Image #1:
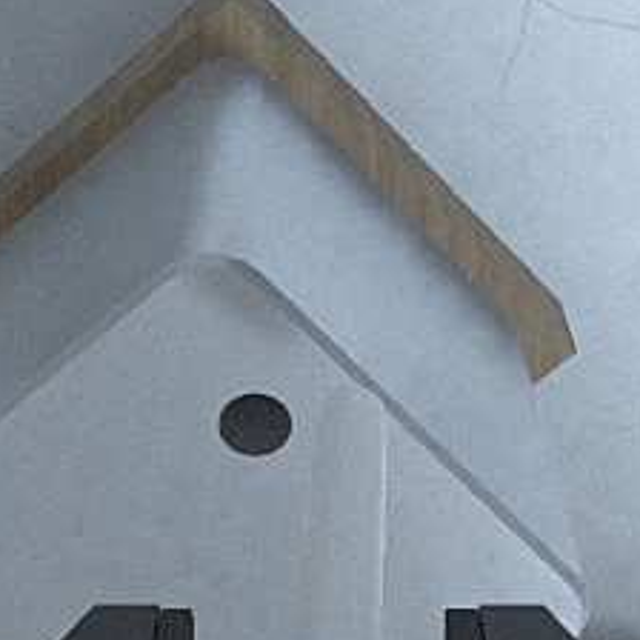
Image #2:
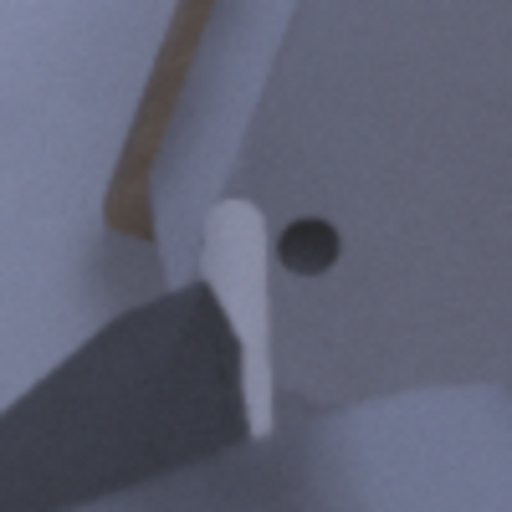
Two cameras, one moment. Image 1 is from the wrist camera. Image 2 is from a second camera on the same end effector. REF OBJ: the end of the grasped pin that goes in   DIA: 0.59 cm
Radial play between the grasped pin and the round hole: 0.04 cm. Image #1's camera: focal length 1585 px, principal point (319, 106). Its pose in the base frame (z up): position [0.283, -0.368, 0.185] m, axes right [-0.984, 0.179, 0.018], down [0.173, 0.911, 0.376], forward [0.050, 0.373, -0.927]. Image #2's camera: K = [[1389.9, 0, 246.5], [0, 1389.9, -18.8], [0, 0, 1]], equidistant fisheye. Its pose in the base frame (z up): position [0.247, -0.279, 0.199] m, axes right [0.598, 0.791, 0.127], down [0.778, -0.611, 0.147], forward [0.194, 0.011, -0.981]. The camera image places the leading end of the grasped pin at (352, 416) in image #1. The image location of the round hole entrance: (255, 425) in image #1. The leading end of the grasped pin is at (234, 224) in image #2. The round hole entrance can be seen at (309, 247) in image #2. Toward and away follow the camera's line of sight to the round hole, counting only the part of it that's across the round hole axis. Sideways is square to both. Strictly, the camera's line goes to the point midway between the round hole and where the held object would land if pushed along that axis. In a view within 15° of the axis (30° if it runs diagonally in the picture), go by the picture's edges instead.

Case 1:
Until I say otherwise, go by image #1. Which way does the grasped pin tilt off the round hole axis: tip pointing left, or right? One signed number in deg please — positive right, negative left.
4.0

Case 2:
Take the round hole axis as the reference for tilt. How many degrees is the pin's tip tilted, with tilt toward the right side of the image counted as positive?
4.0°

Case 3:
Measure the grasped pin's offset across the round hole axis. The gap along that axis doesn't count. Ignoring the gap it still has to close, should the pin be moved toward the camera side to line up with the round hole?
No

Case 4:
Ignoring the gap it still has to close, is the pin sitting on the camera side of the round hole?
Yes

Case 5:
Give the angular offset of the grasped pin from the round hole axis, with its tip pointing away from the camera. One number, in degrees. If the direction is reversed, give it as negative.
9.9
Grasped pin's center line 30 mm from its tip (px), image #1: (338, 597)
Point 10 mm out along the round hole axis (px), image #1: (252, 491)
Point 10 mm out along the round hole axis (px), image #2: (326, 280)
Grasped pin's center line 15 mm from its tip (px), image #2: (234, 300)
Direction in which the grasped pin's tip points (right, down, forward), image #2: [-0.01, -0.29, 0.96]
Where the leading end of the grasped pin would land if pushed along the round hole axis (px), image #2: (226, 203)
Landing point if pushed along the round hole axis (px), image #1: (349, 372)

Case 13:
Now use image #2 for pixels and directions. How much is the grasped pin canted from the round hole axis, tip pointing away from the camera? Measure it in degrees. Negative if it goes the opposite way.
-4.8

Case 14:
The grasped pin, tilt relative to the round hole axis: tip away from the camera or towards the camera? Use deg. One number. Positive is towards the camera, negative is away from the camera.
4.8
